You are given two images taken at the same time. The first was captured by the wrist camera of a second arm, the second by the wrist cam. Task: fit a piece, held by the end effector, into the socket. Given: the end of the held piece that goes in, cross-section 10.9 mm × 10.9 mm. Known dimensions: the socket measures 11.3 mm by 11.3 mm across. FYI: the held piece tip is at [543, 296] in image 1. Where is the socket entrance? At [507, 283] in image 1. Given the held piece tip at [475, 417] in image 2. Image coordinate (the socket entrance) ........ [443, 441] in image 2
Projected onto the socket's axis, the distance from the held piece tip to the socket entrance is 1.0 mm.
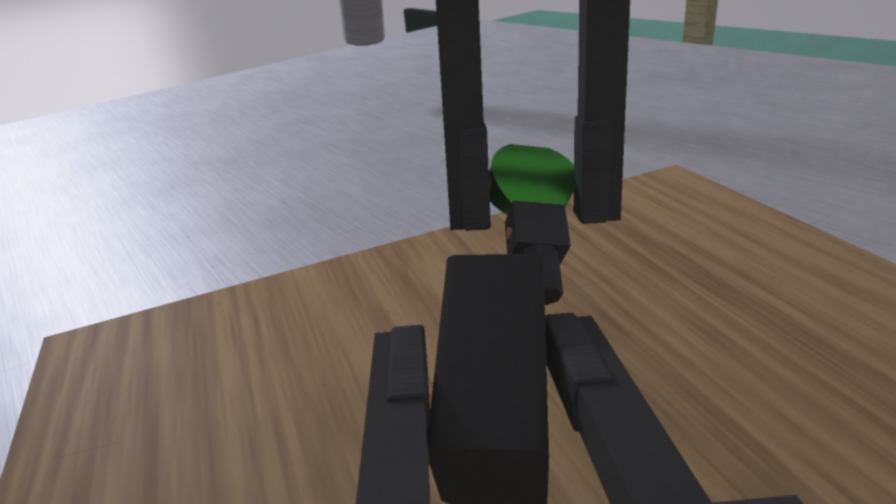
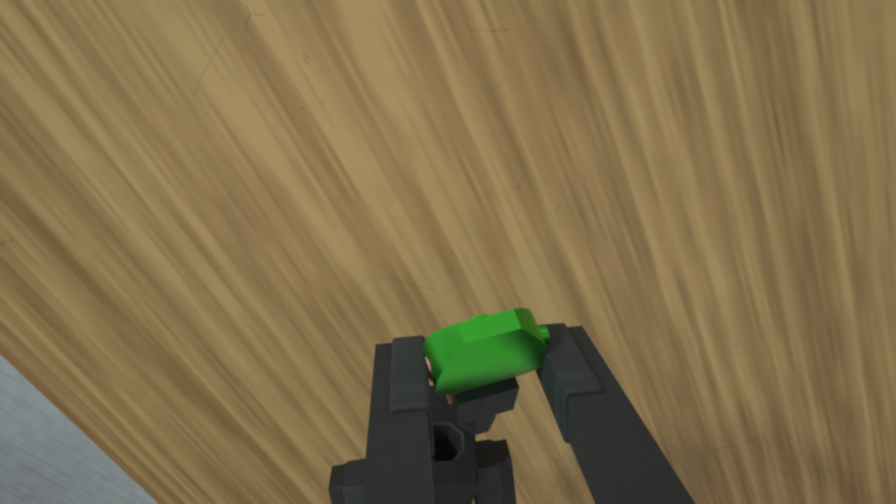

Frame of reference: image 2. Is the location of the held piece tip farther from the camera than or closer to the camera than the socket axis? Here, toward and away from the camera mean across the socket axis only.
farther
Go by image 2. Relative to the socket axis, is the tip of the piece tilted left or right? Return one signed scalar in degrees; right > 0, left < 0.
2
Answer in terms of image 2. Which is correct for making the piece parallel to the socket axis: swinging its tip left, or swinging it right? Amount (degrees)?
2° left
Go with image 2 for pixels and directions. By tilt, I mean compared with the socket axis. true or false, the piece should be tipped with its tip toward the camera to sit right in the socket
true
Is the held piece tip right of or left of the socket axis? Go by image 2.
right
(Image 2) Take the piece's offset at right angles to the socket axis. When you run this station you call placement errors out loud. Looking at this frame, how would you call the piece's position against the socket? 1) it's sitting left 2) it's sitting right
2
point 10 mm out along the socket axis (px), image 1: [508, 257]
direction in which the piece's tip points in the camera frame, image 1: [0.01, 0.83, -0.56]
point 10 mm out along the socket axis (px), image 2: [445, 425]
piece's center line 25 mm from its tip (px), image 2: [480, 384]
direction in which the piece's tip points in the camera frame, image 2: [-0.02, 0.58, 0.81]
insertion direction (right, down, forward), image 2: [-0.09, 0.69, 0.71]
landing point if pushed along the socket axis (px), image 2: [475, 418]
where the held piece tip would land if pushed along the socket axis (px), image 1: [543, 299]
